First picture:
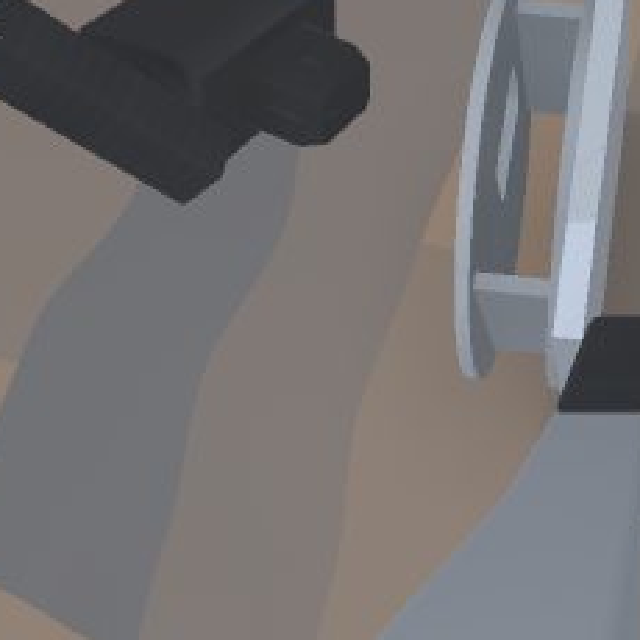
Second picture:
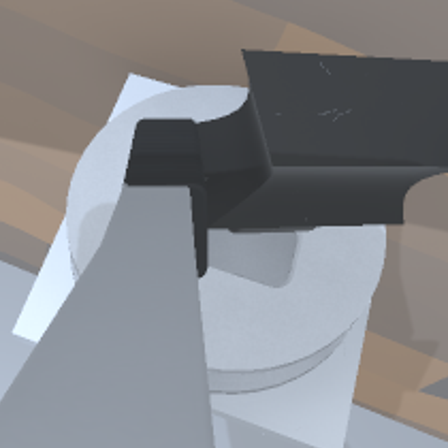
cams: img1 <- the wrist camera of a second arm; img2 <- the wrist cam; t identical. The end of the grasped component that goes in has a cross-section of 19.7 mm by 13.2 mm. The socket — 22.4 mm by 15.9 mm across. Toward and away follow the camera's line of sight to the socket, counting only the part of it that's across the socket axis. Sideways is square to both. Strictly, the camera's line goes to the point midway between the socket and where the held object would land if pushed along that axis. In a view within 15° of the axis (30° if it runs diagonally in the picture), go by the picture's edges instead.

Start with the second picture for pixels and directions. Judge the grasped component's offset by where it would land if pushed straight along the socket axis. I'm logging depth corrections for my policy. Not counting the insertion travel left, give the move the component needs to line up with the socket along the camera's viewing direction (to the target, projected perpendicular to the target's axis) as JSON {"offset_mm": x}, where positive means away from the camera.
{"offset_mm": 5.8}

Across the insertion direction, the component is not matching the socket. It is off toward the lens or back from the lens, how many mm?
Toward the lens, 5.8 mm.

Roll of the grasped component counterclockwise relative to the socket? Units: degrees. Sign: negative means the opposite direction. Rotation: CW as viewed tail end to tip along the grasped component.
29.6

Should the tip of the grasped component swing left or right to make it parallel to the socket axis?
right

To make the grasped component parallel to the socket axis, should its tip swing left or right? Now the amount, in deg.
18.2 degrees right

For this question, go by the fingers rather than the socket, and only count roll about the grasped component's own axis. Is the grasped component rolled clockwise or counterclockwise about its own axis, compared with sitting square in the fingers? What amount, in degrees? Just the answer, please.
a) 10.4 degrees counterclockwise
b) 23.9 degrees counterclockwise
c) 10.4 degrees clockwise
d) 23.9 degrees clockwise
a
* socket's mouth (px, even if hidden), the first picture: (495, 133)
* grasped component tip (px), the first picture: (347, 103)
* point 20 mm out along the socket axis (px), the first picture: (388, 122)
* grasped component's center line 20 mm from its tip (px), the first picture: (252, 64)
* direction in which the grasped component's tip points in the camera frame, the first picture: [0.91, 0.39, -0.17]
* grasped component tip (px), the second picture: (257, 208)
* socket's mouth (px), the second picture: (246, 241)
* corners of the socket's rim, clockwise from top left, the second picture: (208, 198), (301, 227), (285, 288), (189, 256)
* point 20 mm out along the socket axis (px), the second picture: (258, 199)
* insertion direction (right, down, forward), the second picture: [0.02, 0.58, 0.81]
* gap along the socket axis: 26.6 mm
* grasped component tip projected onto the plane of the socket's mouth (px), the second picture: (240, 264)
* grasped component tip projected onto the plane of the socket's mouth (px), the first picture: (492, 118)

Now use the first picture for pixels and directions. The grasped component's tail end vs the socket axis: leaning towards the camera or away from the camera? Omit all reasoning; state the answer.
away

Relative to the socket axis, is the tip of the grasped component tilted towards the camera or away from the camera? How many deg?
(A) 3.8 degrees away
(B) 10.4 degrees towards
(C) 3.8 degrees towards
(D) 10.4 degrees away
B
